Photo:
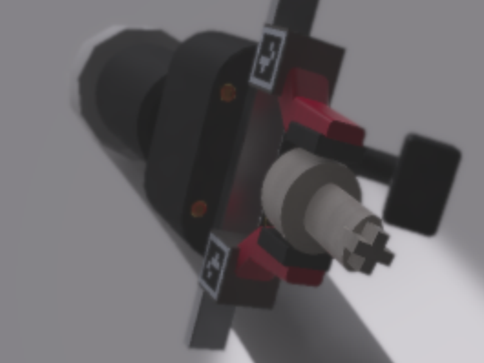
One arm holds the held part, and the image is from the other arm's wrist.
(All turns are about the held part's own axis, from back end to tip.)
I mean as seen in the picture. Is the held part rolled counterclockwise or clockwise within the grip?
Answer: Clockwise
